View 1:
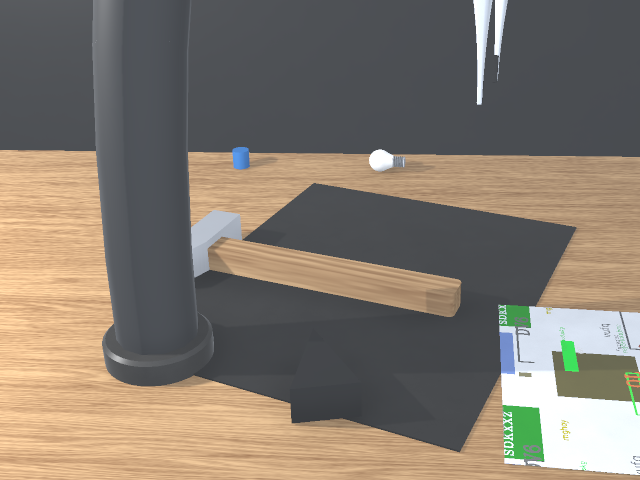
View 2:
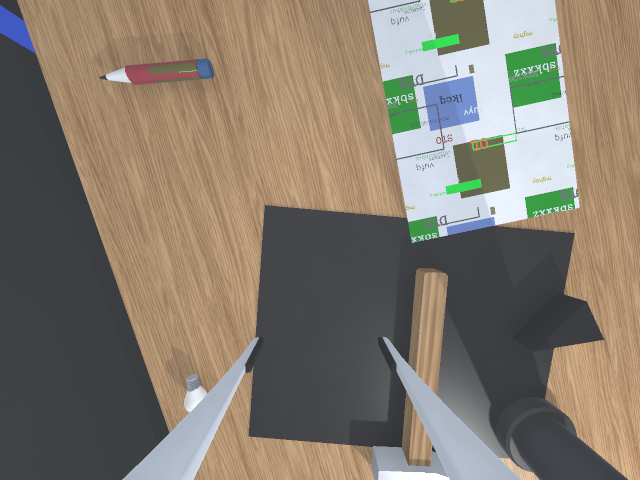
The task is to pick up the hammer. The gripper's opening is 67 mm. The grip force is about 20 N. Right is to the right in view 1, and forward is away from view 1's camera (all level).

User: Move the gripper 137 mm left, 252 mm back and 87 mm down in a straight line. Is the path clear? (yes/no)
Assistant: yes
